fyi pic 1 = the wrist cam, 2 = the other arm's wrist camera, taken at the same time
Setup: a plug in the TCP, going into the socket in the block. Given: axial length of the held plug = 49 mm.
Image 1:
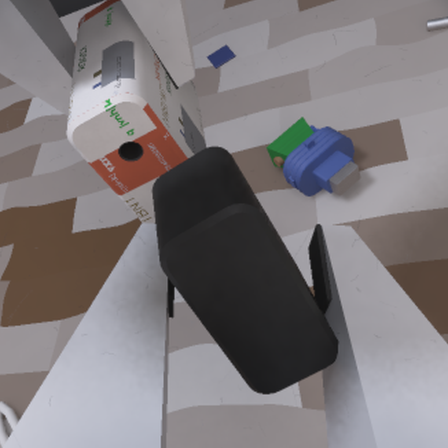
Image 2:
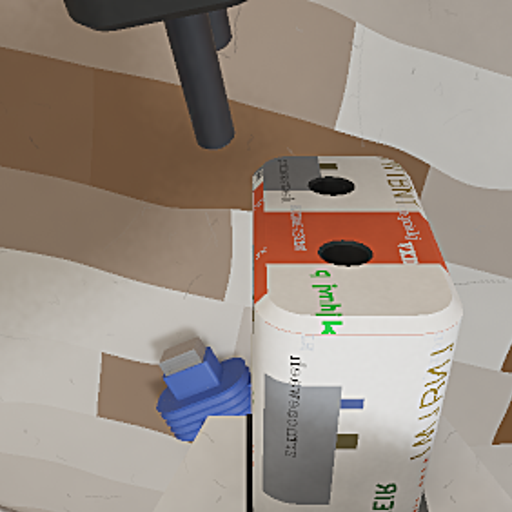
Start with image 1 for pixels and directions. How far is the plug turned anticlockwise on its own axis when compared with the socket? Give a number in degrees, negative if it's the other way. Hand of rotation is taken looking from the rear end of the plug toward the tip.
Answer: 0
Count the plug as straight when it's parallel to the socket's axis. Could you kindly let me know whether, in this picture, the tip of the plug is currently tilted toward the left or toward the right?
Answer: The tip is tilted toward the left.
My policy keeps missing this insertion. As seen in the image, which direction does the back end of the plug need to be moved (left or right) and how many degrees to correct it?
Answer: Left, 3 degrees
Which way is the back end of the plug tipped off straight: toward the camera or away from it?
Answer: The back end is tipped toward the camera.
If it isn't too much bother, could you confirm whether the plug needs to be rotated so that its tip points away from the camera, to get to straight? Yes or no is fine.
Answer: No
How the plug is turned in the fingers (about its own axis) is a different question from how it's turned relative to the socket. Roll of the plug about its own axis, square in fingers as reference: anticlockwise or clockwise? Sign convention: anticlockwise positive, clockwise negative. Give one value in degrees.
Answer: 32
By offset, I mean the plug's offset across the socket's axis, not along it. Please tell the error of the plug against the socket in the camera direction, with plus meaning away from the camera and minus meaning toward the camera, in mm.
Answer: -2.2 mm
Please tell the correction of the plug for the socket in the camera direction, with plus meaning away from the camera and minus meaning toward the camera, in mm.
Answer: +2.2 mm
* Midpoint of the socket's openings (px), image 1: (150, 175)
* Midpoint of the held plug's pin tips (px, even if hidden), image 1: (215, 198)
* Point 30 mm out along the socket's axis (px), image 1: (155, 261)
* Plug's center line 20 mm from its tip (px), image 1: (228, 235)
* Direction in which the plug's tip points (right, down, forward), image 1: [-0.07, -0.46, 0.88]
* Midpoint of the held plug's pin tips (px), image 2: (216, 89)
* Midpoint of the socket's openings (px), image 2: (337, 216)
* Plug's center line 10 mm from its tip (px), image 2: (196, 3)
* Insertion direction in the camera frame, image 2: [0.00, 0.75, 0.66]
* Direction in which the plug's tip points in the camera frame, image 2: [0.18, 0.52, 0.84]
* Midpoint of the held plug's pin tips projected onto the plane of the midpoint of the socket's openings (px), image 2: (219, 201)
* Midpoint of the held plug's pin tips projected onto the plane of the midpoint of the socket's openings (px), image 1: (209, 162)
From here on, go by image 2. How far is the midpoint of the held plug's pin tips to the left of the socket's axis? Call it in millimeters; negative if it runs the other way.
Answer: 15.3
